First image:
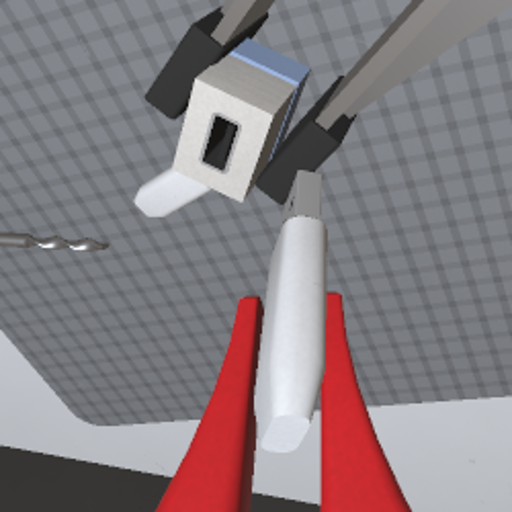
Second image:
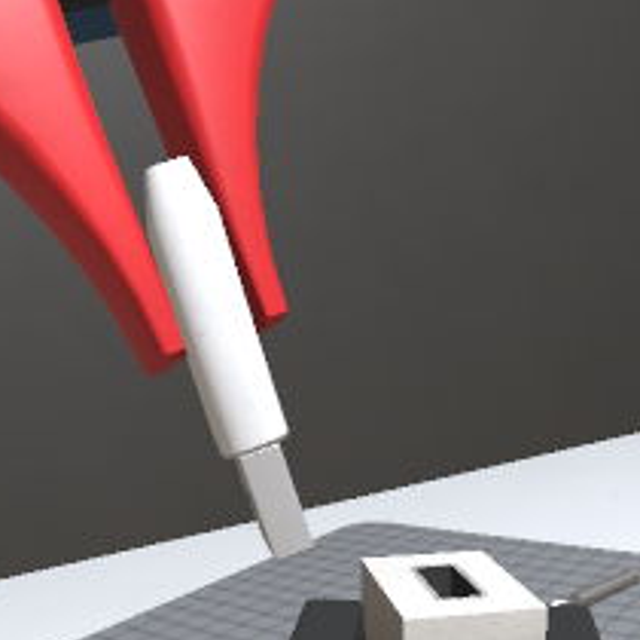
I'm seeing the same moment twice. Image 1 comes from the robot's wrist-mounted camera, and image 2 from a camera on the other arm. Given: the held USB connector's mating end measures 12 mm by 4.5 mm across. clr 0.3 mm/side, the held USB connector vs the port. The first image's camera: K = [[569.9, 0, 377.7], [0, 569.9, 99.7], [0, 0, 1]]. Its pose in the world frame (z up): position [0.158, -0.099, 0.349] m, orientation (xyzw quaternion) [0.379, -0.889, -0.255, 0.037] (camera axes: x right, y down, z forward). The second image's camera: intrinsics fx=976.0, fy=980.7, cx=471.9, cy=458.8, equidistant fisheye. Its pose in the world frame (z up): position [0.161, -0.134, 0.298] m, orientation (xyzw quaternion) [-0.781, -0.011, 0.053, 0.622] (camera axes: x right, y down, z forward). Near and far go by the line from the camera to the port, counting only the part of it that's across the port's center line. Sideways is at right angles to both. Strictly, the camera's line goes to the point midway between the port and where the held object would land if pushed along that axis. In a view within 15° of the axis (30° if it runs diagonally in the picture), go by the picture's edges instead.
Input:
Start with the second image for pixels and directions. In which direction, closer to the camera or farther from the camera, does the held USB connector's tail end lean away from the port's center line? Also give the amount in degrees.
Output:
Closer, 3°

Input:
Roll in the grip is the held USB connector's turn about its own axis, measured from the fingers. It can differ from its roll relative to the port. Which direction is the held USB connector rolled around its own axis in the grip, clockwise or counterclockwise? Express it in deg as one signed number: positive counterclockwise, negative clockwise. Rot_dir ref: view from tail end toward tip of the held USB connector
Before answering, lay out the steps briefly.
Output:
Across its tip, its midline runs from (268, 549) to (306, 534)
Square in the fingers, that would run from (270, 550) to (303, 533)
So it's rolled about 20° clockwise
So: -20

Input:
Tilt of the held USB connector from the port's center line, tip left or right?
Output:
Right

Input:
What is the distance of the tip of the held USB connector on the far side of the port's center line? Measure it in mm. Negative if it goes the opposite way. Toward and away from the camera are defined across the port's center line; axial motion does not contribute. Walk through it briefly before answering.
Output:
The second image: tip at (287, 542), port at (447, 581)
The first image: tip at (301, 194), port at (219, 143)
Let g be the gap along the axis, d the offset away from the second image's camera, and s the offset to the right in the second image
s ≈ -18.5 mm
In the second image it looks 4.0 mm out along the axis: 0.95 g + 0.3 d + 0.02 s = 4.0
In the first image it looks -2.4 mm out along the axis: 0.67 g + 0.73 d + 0.09 s = -2.4
Solving: g = 6.9 mm, d = -7.4 mm
So: -7.4
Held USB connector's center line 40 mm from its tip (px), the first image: (286, 411)
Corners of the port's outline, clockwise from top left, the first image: (215, 114), (238, 125), (223, 171), (202, 161)
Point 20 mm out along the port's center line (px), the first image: (166, 204)
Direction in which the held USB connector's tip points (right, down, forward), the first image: [-0.06, -0.57, 0.82]
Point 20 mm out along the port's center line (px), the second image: (449, 416)
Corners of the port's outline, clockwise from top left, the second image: (414, 568), (452, 565), (482, 595), (441, 599)
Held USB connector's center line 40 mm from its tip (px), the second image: (172, 192)
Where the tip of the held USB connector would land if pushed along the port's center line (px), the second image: (289, 602)
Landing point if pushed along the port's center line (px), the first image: (313, 173)
